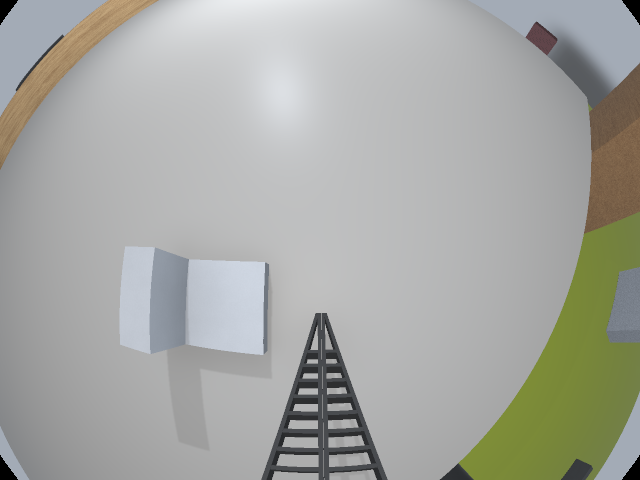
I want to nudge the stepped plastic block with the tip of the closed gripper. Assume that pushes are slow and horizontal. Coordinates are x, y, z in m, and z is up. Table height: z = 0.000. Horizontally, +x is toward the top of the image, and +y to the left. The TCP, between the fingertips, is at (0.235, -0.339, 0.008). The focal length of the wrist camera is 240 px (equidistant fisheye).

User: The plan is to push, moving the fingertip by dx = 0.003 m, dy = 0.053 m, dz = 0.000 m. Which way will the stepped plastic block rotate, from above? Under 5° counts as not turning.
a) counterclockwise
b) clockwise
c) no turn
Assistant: c

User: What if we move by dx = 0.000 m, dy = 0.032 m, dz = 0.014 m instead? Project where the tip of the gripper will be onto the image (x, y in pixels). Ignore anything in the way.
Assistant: (264, 316)
